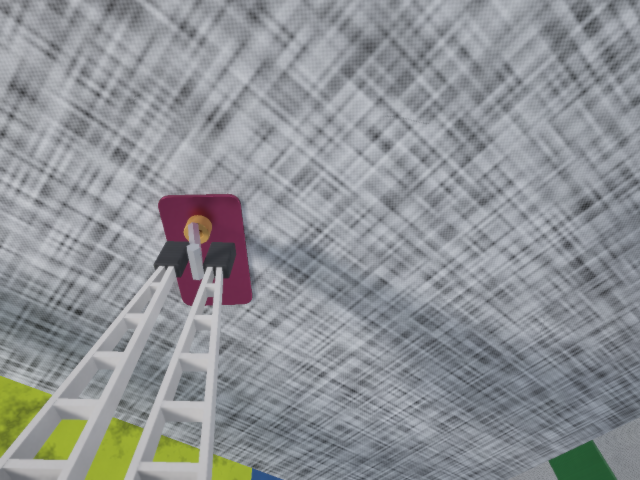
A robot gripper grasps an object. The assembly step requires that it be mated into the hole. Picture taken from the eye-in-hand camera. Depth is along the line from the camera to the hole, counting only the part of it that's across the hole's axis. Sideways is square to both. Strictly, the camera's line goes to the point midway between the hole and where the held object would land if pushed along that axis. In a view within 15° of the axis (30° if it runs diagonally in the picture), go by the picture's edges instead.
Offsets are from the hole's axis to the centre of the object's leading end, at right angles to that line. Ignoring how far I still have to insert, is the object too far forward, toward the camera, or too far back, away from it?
It's too far forward.

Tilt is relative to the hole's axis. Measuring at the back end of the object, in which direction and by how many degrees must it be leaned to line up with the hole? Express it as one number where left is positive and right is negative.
+13°

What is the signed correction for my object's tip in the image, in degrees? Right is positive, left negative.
13°

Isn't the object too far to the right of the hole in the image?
No

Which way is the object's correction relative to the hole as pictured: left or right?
Right
